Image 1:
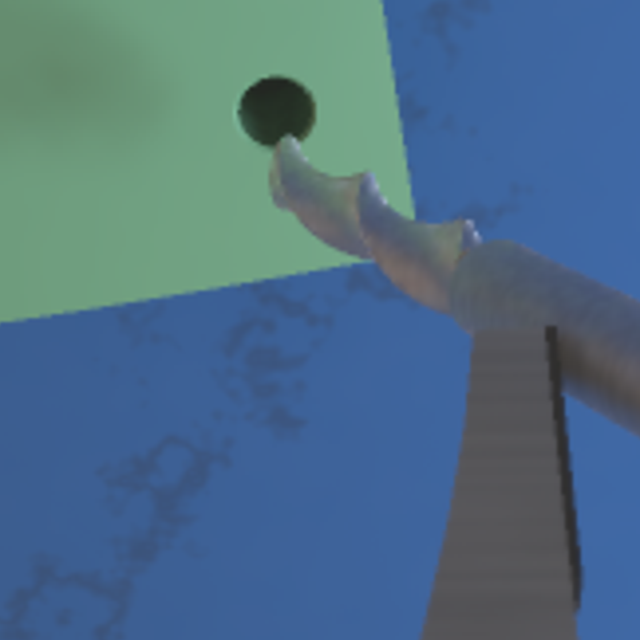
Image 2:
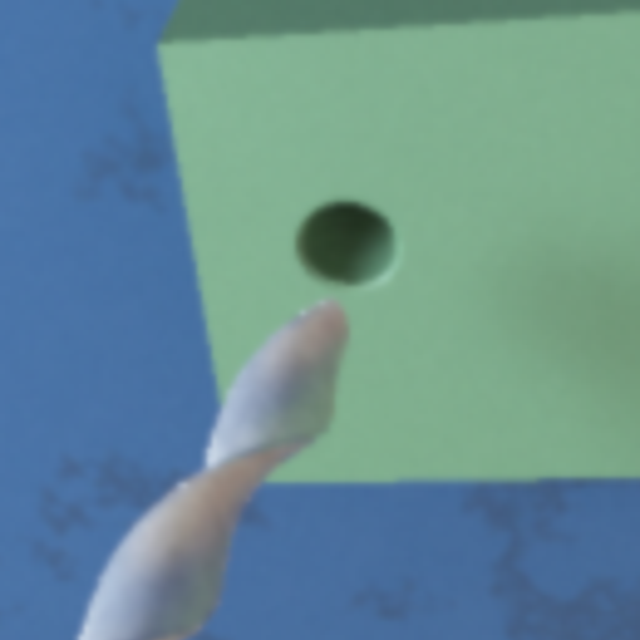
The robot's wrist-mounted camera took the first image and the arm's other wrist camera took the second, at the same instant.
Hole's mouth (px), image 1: (275, 113)
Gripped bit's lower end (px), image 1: (285, 172)
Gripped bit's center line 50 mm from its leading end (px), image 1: (462, 271)
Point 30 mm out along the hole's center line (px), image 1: (292, 191)
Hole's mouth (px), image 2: (348, 246)
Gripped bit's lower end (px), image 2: (327, 335)
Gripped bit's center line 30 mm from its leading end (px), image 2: (192, 540)
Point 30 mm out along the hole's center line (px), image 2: (314, 406)
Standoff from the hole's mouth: 19.8 mm
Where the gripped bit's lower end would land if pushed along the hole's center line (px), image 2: (349, 235)
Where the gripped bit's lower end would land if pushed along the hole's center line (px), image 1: (275, 122)
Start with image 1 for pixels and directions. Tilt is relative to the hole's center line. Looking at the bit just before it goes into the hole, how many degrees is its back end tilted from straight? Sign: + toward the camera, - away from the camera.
+4.7°
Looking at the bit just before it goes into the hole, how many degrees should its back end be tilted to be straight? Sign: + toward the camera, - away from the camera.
-4.7°
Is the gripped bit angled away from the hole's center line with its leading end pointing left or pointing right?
Left
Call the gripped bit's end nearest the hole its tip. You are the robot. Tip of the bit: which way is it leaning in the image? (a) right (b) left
b
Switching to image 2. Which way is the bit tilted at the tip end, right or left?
Right
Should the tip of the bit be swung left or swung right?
It should be swung left.
